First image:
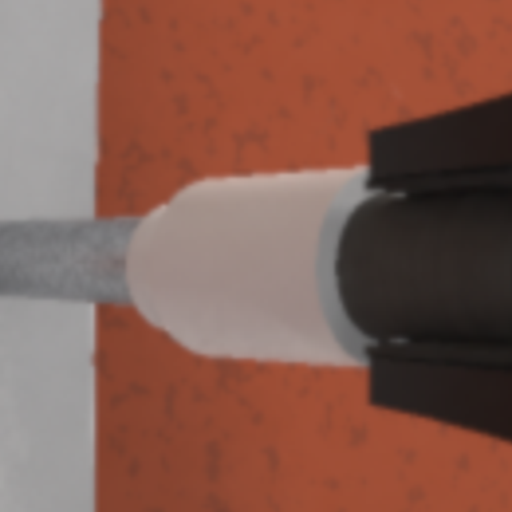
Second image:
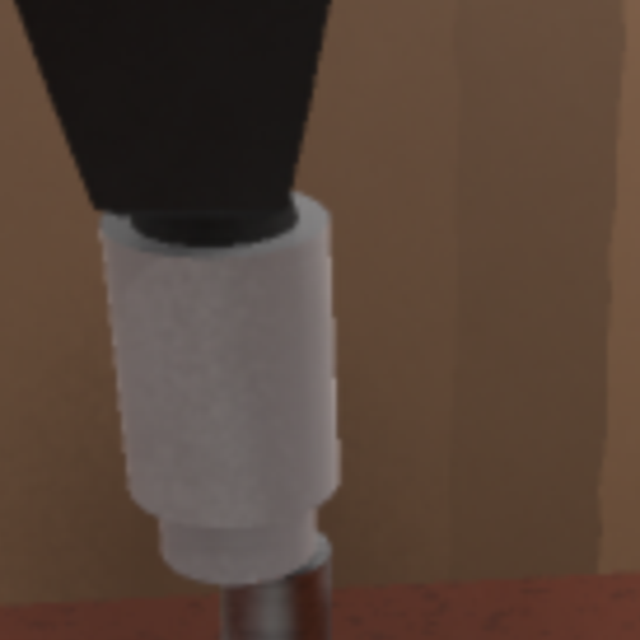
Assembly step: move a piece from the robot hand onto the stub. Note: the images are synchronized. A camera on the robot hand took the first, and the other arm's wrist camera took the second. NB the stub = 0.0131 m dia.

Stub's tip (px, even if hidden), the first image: [194, 262]
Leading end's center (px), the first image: [175, 267]
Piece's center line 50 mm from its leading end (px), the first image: [465, 267]
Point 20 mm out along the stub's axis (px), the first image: [296, 265]
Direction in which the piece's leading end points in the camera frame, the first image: [-0.72, 0.00, 0.70]
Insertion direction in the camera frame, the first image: [-0.73, -0.02, 0.68]
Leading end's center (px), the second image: [239, 549]
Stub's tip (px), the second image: [273, 549]
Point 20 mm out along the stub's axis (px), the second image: [266, 389]
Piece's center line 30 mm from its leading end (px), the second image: [221, 298]
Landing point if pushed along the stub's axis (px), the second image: [239, 551]
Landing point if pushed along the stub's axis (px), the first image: [173, 267]

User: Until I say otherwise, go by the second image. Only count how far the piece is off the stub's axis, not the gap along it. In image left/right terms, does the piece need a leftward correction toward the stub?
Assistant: No
